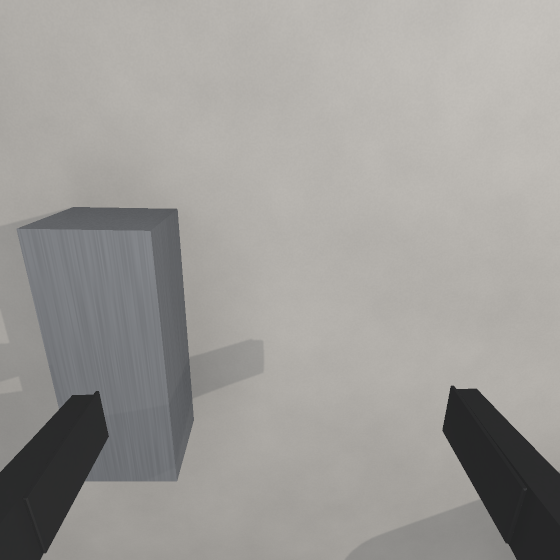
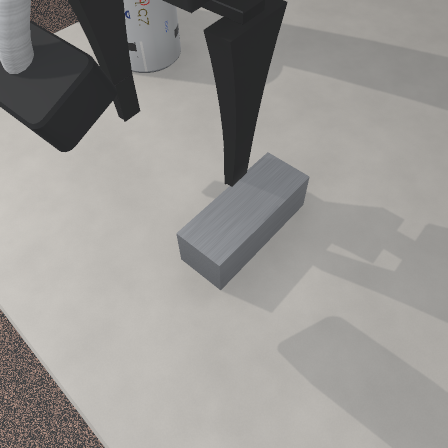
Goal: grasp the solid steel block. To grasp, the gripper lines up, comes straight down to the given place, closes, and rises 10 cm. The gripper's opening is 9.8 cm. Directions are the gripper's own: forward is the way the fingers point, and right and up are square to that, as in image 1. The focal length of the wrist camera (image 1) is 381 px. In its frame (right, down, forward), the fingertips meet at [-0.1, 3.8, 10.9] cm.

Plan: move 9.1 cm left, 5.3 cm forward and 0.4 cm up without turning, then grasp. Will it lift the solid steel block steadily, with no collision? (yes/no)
no

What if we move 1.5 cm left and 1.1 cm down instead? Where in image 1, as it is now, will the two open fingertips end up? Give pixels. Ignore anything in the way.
[59, 445] and [389, 439]

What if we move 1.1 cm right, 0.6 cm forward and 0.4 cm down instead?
[150, 409] and [470, 404]

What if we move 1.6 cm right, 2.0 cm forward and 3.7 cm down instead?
[187, 456] and [450, 452]

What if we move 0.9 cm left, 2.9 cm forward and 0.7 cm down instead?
[116, 374] and [385, 370]
